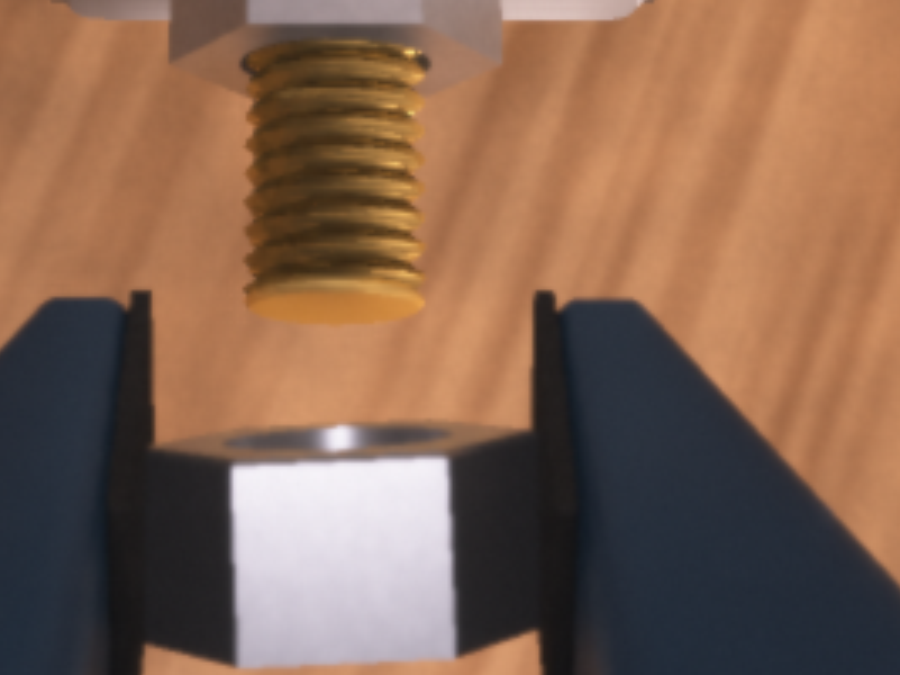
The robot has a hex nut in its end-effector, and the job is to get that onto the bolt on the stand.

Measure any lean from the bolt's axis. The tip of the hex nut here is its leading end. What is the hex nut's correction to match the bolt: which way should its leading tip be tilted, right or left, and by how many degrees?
Right, 2 degrees
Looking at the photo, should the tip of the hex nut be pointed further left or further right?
It should be pointed further right.
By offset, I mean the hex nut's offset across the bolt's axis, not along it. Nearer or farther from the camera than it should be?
nearer
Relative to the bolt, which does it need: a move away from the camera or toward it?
away
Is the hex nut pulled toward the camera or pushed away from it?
pulled
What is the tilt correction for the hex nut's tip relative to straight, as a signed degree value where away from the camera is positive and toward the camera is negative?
+14°
